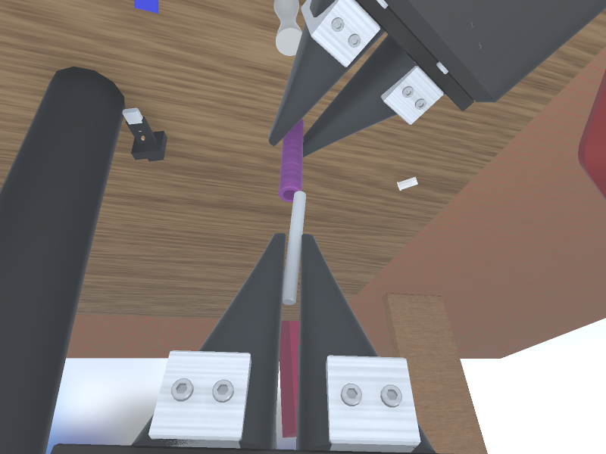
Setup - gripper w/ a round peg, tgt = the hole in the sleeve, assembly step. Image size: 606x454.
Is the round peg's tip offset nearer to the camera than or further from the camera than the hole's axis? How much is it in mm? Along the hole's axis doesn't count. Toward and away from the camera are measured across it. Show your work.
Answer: Tip at (300, 194), hole at (290, 195)
Gap along the axis ≈ 8.5 mm
Pushed straight in, it lands at (300, 177)
Its miss has a component of 17.8 px nearer to the camera
Scale that way ≈ 1.81 px/mm
Offset = 17.8 / 1.81 = 9.8 mm
Answer: Nearer, 9.8 mm

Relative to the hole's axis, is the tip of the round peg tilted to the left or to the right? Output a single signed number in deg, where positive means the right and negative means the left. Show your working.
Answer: Tip at (300, 194)
30 mm back along its center line: (292, 265)
If it were straight, that would be at (298, 264)
The difference has a component of 5.6 px to the left
At about 3.19 px/mm, that's 5.6 / 3.19 = 1.8 mm
Its rear end leans asin(1.8 / 30) = 3° that way, so its tip points to the right
Answer: 3

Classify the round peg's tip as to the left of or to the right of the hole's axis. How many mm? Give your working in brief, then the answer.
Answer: Tip at (300, 194), hole at (290, 195)
Gap along the axis ≈ 8.5 mm
Pushed straight in, it lands at (300, 177)
Its miss has a component of 9.8 px to the right
Scale that way ≈ 2.6 px/mm
Offset = 9.8 / 2.6 = 3.8 mm
Answer: Right, 3.8 mm
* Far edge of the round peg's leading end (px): (299, 198)
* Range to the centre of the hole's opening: 15.2 cm
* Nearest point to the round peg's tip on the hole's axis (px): (289, 211)
